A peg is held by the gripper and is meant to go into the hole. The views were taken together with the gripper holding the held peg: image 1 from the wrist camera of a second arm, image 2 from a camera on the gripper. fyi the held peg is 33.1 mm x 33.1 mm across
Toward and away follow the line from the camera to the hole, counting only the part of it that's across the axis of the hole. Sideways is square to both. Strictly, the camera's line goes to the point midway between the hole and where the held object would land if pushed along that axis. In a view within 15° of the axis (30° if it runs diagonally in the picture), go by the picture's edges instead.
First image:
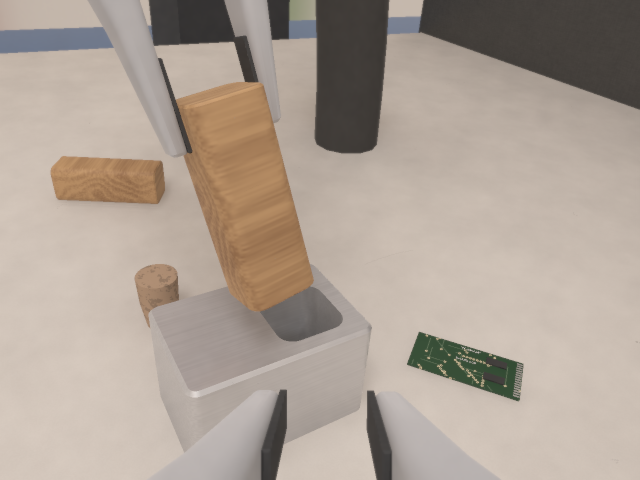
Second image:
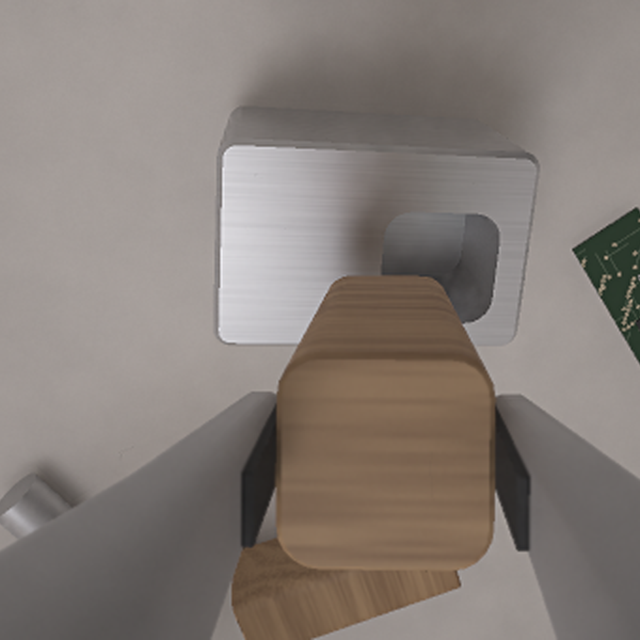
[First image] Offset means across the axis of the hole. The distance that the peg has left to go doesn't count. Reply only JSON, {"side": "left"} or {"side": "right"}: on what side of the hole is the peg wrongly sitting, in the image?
{"side": "left"}

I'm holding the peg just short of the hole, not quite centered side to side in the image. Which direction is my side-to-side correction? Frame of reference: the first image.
Rightward.

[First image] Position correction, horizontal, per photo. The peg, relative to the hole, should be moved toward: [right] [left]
Right

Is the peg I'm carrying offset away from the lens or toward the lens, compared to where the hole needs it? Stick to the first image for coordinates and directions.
It's offset toward the lens.

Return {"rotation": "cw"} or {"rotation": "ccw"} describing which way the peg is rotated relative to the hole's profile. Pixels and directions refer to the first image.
{"rotation": "ccw"}

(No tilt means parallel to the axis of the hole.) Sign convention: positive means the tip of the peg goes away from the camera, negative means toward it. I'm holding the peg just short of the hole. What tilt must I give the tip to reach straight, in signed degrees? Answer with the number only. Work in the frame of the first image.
8.1

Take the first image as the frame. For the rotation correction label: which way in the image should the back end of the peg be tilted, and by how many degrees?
Right, 15.6°
